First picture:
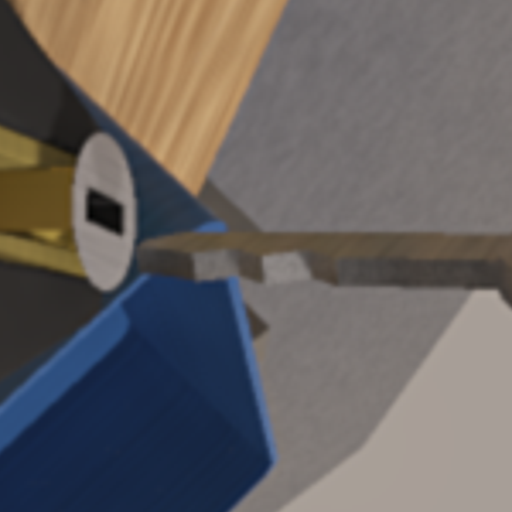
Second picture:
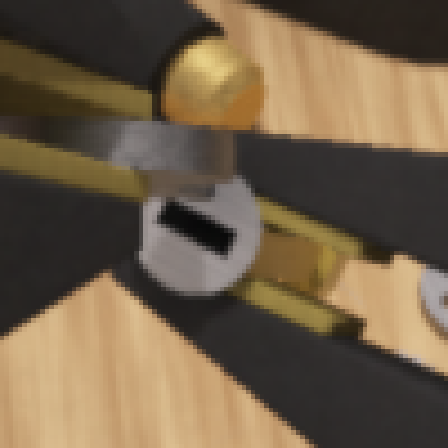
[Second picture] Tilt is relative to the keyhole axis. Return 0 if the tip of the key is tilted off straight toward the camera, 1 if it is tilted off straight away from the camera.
1

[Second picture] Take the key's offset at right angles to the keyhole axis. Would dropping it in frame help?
Yes

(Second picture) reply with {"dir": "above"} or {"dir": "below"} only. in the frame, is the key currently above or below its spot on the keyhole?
{"dir": "above"}

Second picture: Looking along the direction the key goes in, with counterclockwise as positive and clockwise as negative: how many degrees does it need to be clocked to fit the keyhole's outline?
-26°
